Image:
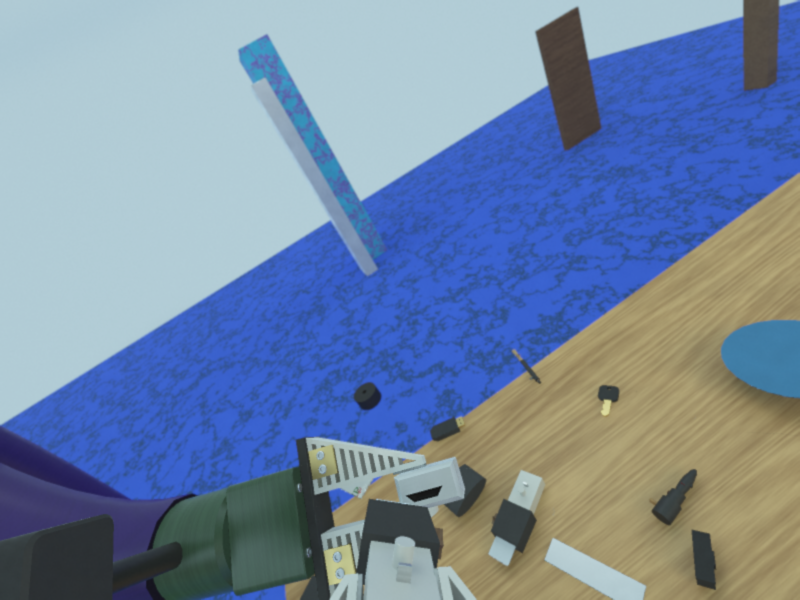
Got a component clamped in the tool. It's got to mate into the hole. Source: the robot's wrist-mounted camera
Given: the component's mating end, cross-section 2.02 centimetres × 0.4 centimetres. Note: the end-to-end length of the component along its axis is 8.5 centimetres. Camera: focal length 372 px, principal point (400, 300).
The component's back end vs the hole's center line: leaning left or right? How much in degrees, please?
12° right

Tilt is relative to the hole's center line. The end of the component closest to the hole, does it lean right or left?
It leans left.

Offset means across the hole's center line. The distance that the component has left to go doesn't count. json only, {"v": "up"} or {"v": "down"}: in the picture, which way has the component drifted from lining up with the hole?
{"v": "down"}

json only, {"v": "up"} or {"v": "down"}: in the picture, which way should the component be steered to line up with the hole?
{"v": "up"}

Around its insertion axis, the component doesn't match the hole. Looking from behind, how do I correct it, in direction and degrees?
Counter-clockwise by 24°

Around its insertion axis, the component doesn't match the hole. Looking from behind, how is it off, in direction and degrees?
Clockwise by 24°

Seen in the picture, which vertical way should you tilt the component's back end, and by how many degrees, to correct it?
Up, 13°

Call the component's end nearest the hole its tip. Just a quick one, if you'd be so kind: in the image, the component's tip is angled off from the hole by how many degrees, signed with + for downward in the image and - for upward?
-13°
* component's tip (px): (394, 505)
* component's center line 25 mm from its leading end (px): (395, 530)
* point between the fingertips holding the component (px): (398, 580)
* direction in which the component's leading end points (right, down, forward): [-0.04, 0.12, 0.99]
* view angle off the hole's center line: 10°
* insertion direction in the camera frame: [0.18, 0.33, 0.93]

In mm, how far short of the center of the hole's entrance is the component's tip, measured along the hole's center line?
Hard to tell from nearly end-on: probably 0 to 13 mm. A side view would settle it.
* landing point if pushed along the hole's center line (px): (397, 502)
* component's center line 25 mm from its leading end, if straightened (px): (383, 515)
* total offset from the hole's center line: 15.0 mm
